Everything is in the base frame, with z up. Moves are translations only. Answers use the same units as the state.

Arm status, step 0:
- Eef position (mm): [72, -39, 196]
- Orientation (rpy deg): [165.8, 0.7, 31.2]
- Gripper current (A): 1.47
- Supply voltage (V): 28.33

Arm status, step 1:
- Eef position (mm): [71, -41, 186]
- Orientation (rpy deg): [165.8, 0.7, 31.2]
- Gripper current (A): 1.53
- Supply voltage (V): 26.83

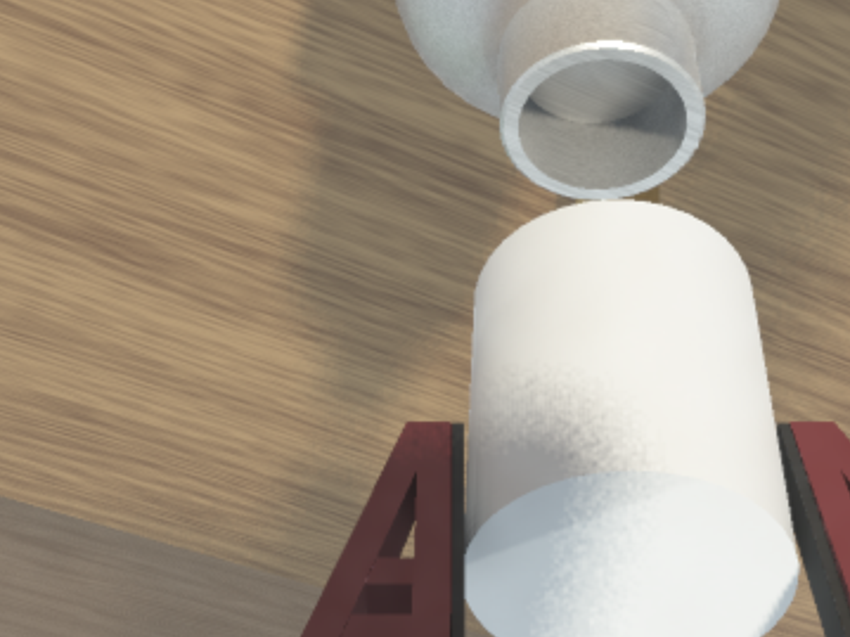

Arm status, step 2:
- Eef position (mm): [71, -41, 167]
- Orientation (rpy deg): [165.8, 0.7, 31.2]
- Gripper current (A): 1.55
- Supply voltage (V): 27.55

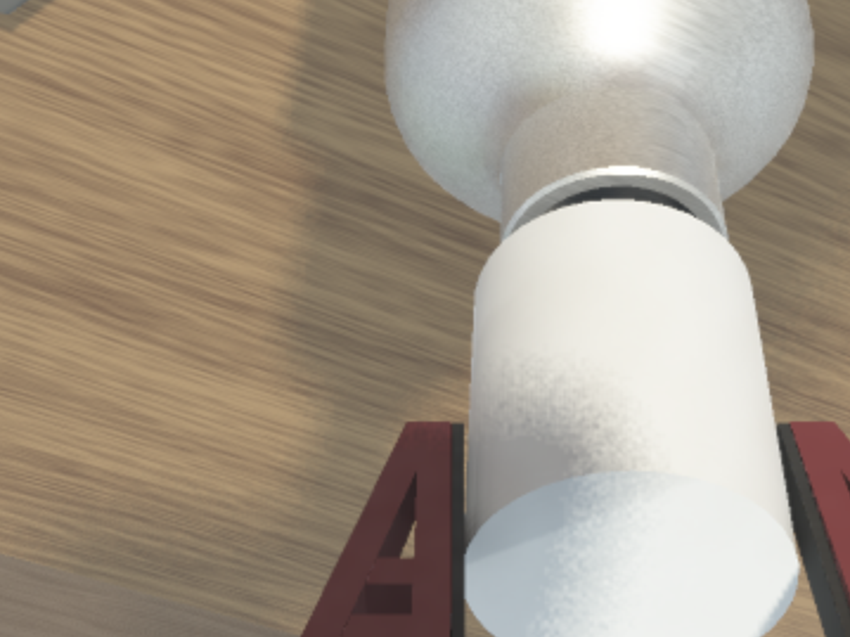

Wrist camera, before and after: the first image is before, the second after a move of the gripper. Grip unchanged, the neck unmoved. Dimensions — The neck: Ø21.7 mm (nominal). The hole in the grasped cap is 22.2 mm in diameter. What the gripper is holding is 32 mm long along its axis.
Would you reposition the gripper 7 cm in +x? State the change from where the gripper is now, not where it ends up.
[70, 0, 0]

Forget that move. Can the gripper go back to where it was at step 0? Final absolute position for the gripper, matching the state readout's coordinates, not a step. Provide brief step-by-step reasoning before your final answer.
Now at [71, -41, 167]
Move by [1, 2, 29]
x: 71 + 1 = 72
y: -41 + 2 = -39
z: 167 + 29 = 196
Final answer: [72, -39, 196]
